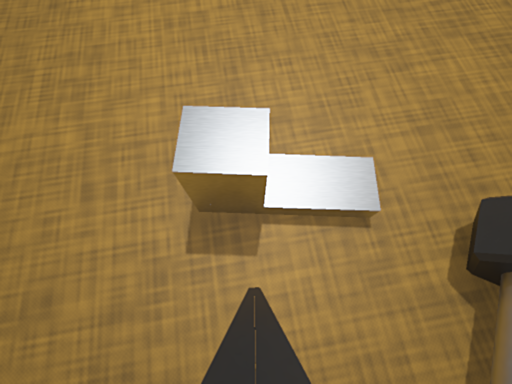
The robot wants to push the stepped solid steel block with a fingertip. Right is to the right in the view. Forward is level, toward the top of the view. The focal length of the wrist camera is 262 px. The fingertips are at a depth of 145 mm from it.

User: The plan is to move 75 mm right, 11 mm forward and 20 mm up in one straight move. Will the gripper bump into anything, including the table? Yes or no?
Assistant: No

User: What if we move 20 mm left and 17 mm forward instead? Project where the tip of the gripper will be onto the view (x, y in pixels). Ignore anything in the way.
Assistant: (219, 258)

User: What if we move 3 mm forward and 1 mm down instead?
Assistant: (254, 285)
